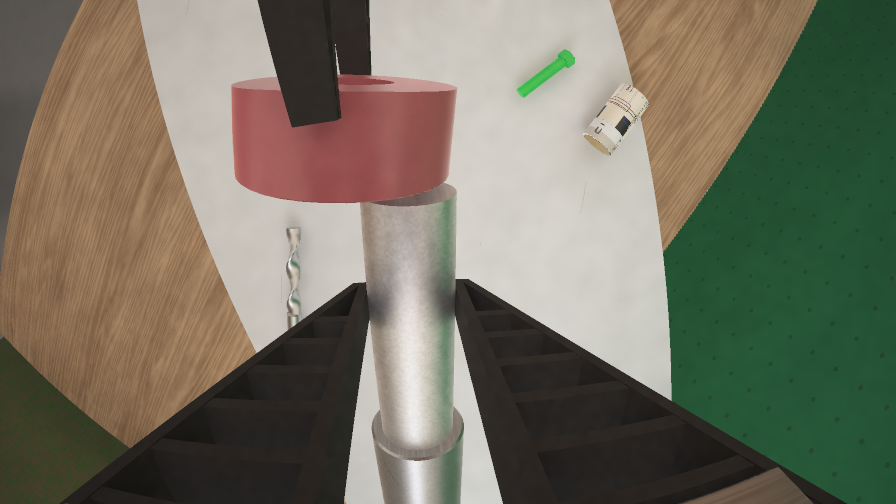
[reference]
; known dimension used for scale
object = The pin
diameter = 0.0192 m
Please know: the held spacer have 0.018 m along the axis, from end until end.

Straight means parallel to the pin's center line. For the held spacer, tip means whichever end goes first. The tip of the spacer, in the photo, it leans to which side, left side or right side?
left
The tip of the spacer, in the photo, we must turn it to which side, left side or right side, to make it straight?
right
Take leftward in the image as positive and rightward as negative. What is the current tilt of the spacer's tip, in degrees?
5°
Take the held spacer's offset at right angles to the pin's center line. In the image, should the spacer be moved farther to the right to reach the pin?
Yes
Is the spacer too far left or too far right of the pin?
left
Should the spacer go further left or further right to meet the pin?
right
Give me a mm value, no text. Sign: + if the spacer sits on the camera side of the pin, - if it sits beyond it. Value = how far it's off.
-6.0
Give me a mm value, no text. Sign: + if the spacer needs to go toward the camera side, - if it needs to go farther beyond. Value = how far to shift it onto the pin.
6.0
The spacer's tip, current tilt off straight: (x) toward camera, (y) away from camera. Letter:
y
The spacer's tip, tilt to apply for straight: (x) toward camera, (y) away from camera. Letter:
x
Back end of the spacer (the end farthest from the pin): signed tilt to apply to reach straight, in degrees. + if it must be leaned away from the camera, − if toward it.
3°
